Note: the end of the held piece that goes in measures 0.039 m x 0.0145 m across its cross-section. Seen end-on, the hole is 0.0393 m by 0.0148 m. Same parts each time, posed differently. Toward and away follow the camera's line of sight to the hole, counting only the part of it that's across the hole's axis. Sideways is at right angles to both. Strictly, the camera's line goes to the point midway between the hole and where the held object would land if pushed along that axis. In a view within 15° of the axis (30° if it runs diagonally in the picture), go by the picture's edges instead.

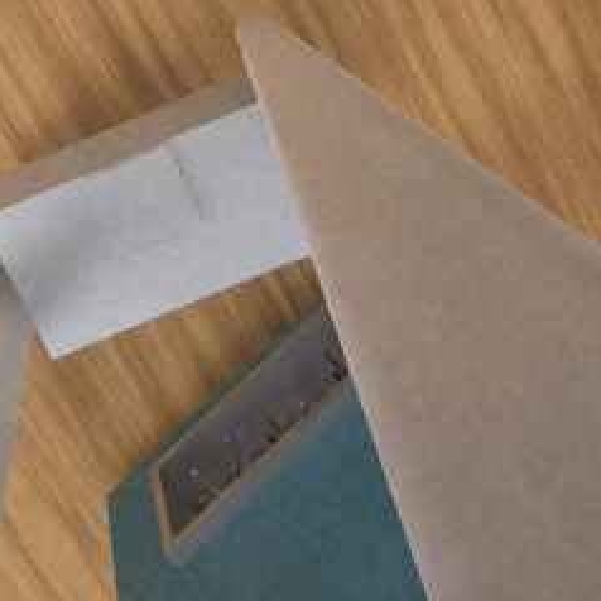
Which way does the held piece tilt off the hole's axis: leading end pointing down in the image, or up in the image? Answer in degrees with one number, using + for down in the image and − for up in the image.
18

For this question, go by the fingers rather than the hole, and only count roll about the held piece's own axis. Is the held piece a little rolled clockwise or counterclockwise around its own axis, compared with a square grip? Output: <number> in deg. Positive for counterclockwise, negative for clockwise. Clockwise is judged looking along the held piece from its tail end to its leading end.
1

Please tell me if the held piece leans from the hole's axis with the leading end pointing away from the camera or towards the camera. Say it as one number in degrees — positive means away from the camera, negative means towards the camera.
3

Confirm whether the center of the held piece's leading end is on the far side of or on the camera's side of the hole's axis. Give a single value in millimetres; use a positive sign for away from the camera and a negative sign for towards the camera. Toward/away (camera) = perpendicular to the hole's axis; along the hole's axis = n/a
4.8

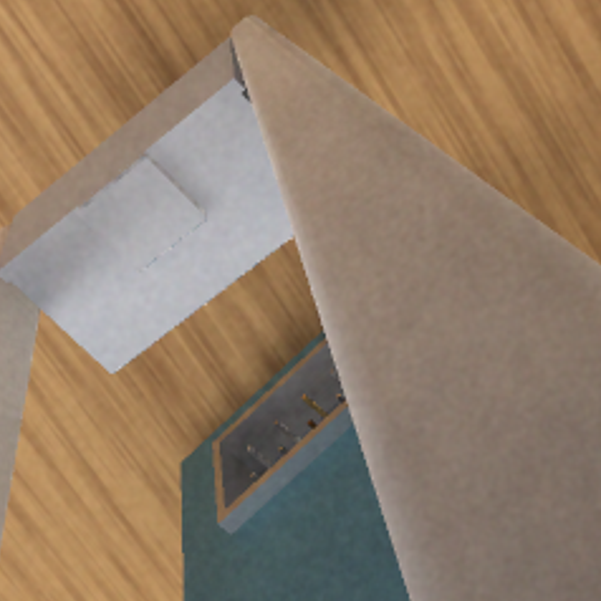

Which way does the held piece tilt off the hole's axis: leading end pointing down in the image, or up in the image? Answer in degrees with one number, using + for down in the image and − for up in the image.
3

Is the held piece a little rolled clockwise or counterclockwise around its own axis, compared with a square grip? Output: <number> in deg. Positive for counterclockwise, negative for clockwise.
-4

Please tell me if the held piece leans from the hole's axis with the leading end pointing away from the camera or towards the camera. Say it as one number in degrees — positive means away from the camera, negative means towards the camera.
4

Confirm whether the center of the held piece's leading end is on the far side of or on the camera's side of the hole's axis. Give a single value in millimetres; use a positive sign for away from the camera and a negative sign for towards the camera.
-9.5

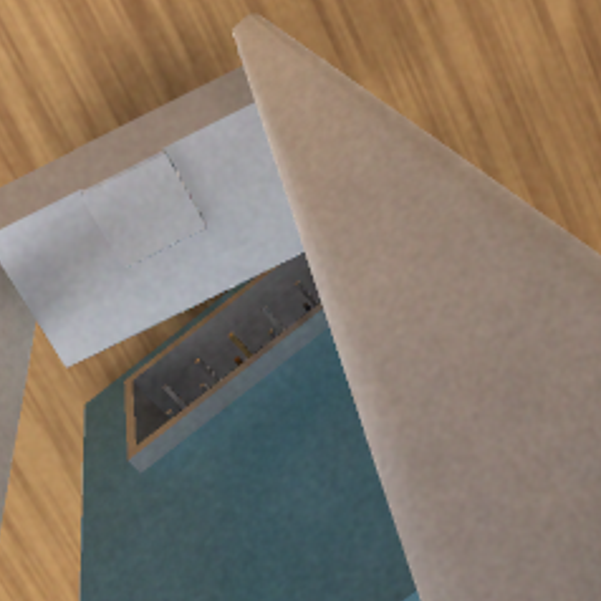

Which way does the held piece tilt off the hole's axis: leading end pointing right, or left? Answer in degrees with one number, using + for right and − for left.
-11

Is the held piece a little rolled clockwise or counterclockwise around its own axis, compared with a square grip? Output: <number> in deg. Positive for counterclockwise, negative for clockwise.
0

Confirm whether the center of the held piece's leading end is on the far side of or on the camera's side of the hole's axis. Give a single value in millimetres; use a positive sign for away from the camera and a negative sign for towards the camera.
0.0

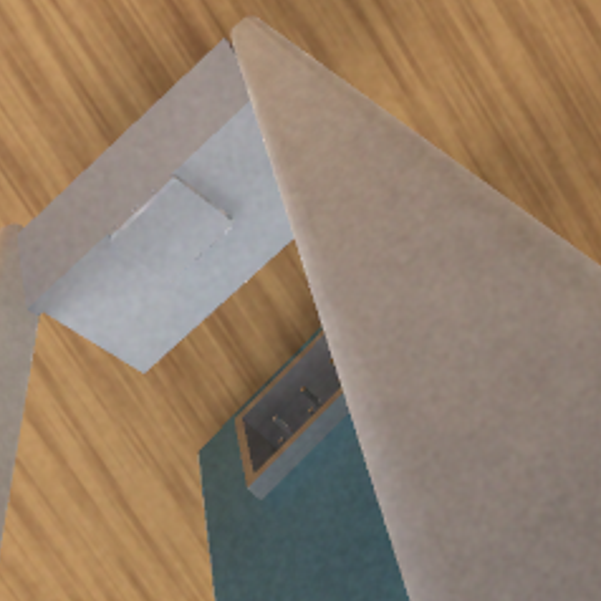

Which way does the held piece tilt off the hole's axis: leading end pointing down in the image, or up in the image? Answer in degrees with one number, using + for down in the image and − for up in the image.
-5

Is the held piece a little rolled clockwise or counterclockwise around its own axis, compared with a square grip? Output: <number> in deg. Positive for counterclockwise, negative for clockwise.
1

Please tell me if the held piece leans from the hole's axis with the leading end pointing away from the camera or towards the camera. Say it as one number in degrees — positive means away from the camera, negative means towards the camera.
21

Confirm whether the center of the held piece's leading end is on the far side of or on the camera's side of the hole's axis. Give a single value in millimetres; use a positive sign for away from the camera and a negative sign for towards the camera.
0.0

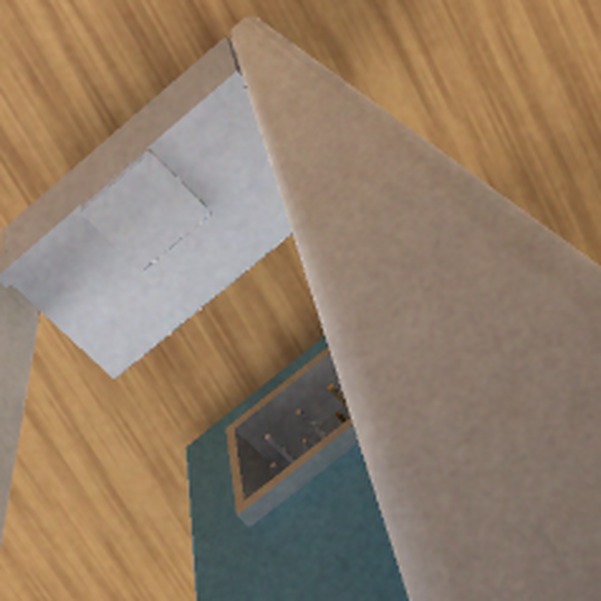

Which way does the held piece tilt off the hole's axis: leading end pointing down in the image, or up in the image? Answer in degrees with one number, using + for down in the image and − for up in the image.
0

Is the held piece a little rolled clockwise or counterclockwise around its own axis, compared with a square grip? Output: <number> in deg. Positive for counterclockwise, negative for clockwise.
0

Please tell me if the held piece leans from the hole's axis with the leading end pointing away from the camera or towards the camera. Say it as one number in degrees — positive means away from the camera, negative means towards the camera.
0

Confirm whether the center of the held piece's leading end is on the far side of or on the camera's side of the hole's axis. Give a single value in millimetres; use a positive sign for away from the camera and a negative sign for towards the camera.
0.0

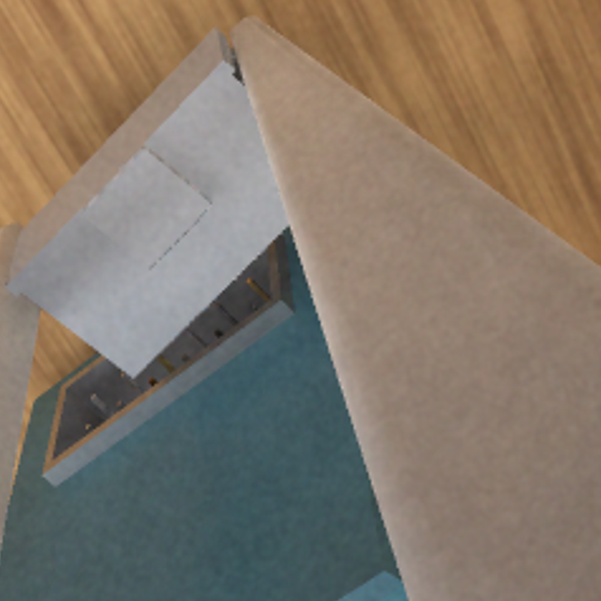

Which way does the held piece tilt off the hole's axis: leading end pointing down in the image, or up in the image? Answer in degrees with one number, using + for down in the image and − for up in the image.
-5

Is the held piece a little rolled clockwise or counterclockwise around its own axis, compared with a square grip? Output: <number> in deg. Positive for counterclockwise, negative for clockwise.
0

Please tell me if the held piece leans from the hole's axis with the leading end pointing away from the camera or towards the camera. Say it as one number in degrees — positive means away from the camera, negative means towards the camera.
-2

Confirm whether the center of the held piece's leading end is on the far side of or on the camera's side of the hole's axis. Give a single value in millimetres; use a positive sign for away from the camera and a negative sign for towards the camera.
-6.7

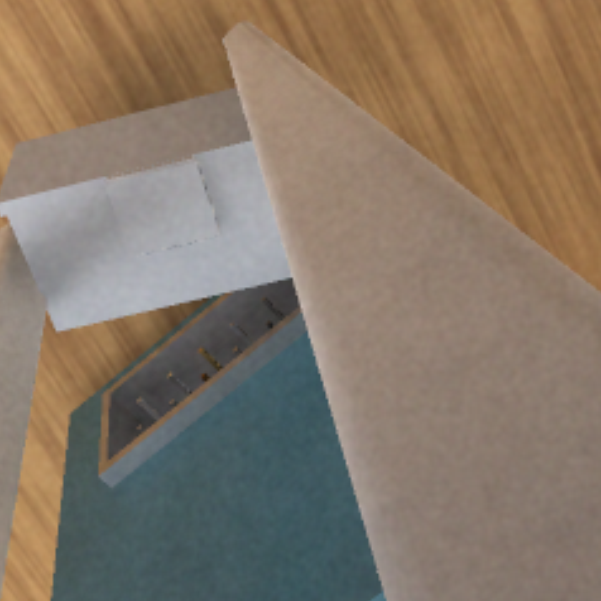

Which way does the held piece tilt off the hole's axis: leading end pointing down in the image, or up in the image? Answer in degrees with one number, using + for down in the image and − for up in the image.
21

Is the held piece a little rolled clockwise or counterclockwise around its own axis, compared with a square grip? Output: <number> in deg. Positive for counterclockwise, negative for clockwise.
-8

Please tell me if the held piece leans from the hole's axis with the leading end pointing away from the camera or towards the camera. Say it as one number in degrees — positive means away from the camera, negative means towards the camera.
15

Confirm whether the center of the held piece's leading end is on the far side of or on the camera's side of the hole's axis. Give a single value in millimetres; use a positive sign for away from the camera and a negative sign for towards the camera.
-2.5

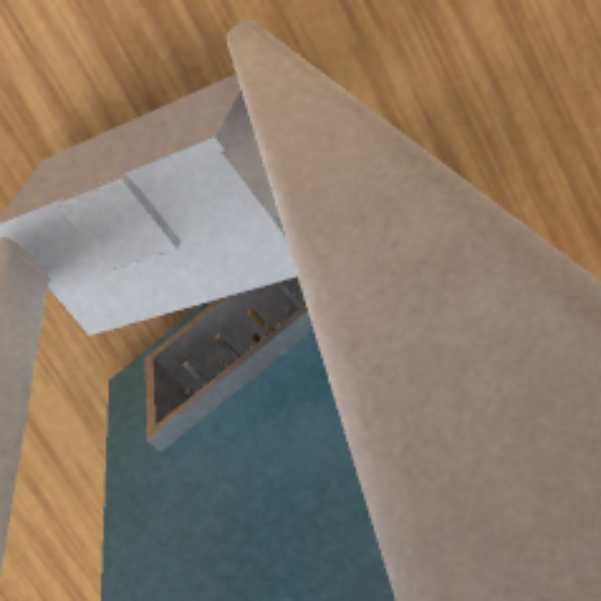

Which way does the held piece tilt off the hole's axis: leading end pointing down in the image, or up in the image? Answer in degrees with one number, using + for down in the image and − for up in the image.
6

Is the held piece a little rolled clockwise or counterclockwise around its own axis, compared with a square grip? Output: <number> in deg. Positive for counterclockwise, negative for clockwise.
-29

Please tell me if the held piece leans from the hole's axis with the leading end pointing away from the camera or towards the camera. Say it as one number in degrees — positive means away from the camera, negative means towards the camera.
1

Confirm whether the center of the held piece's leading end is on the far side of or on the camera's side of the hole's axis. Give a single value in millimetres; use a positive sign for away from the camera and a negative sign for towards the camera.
1.7
